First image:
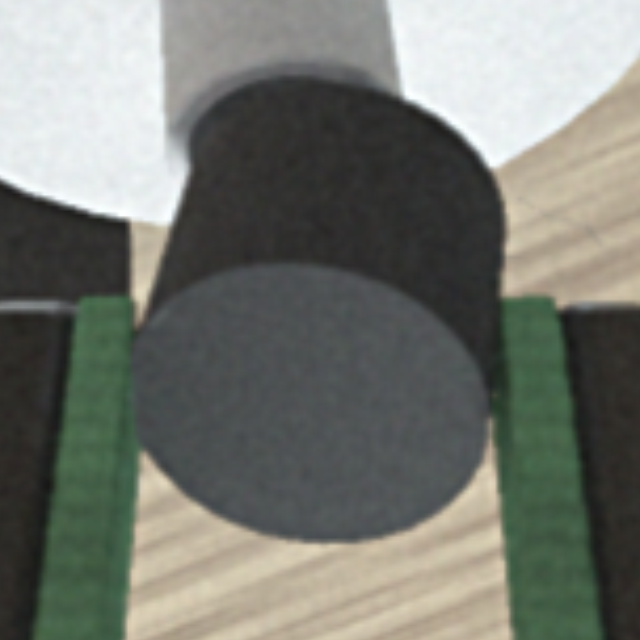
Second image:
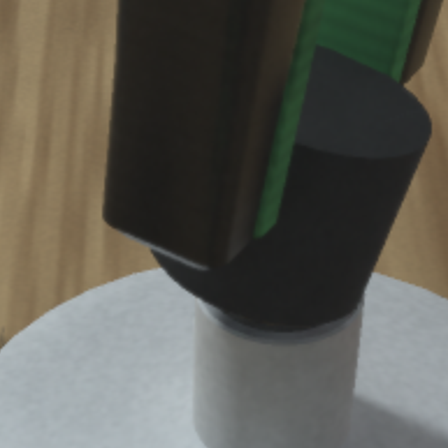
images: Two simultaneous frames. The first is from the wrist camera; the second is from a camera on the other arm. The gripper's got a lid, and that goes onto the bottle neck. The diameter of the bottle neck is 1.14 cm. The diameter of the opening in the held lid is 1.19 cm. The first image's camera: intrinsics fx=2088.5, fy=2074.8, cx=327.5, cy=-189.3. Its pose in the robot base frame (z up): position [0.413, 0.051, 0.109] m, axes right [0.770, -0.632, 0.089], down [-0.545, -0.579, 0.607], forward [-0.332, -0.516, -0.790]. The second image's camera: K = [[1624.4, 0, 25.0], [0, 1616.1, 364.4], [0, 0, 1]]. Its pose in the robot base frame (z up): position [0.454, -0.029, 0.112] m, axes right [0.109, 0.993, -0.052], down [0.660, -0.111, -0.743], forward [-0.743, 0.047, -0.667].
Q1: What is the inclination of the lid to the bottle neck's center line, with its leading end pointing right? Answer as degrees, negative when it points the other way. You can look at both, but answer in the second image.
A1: -15
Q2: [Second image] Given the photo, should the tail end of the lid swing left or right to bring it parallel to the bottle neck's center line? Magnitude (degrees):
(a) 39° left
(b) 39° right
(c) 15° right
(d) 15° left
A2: d
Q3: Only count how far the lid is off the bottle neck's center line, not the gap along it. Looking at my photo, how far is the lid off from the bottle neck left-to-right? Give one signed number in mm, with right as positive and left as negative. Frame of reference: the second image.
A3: -2 mm
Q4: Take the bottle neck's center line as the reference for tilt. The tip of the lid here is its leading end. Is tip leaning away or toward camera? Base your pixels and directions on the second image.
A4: toward
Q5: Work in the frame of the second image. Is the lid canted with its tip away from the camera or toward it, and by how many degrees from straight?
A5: Tip toward the camera, 7°
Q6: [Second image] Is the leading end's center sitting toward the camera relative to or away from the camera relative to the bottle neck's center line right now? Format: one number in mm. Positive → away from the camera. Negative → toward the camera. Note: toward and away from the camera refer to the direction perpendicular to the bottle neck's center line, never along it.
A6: -2
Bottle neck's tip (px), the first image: (288, 147)
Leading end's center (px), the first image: (344, 214)
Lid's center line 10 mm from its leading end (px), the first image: (314, 365)
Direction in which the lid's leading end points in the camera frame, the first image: [0.13, -0.45, 0.88]
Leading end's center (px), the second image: (253, 261)
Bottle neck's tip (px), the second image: (279, 287)
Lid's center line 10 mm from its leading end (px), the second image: (302, 129)
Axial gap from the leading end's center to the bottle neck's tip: 3 mm
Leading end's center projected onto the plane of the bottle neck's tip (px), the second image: (251, 302)
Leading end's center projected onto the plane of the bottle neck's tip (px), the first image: (337, 158)
